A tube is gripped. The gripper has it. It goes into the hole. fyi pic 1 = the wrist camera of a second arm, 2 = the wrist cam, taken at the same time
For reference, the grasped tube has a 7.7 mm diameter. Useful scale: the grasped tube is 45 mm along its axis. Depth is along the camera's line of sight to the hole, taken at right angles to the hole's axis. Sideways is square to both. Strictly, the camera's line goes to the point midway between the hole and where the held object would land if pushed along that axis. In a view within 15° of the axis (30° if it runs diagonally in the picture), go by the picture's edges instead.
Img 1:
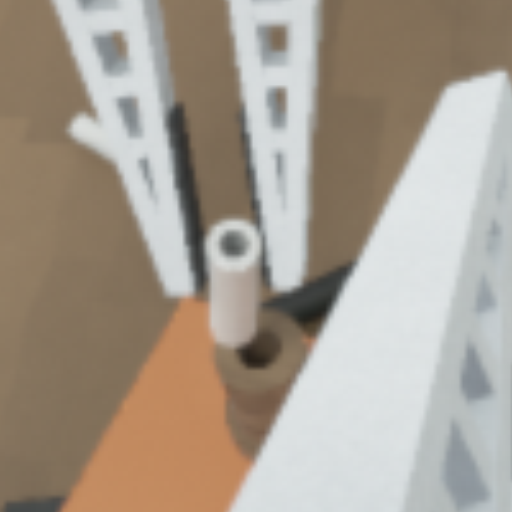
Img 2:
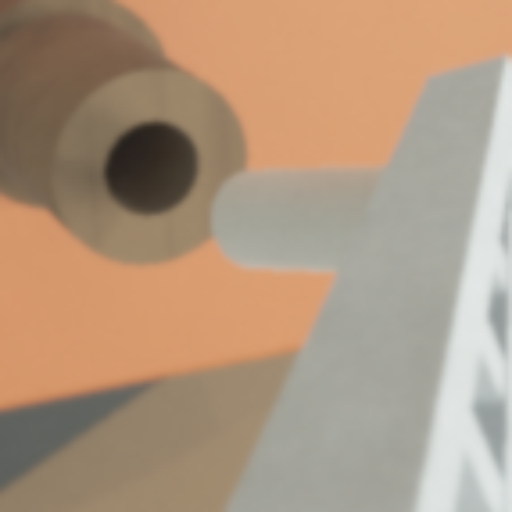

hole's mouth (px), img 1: (259, 349)
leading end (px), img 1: (233, 325)
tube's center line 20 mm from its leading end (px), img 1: (233, 292)
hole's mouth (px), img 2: (152, 168)
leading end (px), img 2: (255, 219)
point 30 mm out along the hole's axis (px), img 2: (288, 273)
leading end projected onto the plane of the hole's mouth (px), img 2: (191, 171)
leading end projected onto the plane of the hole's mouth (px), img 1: (247, 363)
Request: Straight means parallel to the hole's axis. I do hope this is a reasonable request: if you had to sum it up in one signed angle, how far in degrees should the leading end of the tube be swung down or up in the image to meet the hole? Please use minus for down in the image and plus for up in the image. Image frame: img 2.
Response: +14.3°
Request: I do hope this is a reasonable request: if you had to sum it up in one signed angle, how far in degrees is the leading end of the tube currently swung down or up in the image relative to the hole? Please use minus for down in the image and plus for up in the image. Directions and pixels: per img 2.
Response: -14.3°
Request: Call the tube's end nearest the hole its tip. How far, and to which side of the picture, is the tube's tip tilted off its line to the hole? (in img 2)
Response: 7.6° to the left
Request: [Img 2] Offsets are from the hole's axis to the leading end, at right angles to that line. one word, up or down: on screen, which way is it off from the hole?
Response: down
